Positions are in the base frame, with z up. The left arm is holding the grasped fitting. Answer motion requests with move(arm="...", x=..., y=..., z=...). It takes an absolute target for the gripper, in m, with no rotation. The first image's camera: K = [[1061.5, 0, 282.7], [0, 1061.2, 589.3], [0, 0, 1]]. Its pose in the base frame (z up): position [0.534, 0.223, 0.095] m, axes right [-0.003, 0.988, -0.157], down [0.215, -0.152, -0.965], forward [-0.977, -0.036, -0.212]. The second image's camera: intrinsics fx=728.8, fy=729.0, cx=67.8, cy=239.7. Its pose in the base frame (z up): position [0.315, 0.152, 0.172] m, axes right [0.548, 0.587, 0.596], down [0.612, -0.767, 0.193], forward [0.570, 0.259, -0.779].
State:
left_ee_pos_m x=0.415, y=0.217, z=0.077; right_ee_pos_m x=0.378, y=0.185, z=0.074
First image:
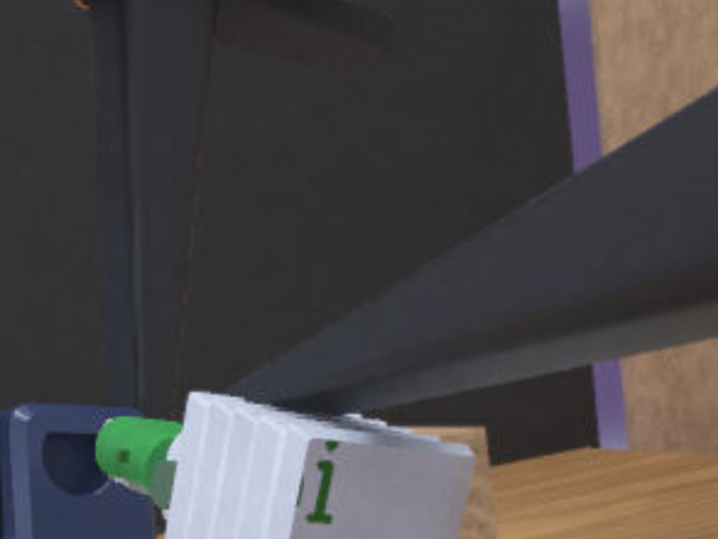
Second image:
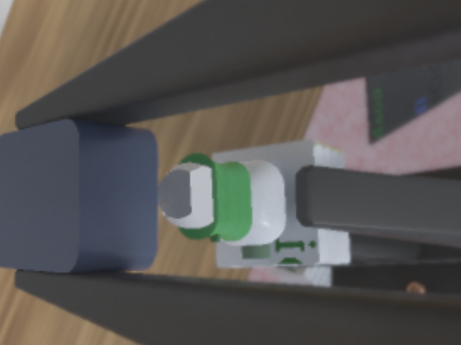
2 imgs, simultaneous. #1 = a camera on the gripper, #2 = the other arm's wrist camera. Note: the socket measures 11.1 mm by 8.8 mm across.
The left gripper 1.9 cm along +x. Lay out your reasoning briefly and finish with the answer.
Now at x=0.415, y=0.217, z=0.077
Move by x=0.019, y=0.000, z=0.000
x: 0.415 + 0.019 = 0.434
y: 0.217 + 0.000 = 0.217
z: 0.077 + 0.000 = 0.077
Final answer: move(arm="left", x=0.434, y=0.217, z=0.077)
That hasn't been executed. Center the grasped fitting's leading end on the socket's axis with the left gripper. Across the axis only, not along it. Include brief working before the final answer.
Now at x=0.415, y=0.217, z=0.077
Move by x=0.002, y=-0.002, z=-0.001
x: 0.415 + 0.002 = 0.417
y: 0.217 - 0.002 = 0.215
z: 0.077 - 0.001 = 0.076
Final answer: move(arm="left", x=0.417, y=0.215, z=0.076)
